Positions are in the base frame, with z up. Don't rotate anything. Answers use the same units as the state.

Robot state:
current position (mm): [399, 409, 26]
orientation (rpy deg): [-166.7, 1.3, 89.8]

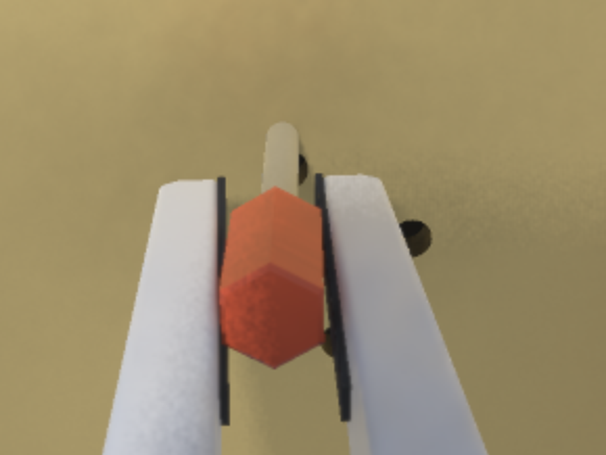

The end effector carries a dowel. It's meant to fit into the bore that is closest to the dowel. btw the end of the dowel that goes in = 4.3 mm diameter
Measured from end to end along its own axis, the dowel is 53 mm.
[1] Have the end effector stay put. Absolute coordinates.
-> [399, 409, 26]
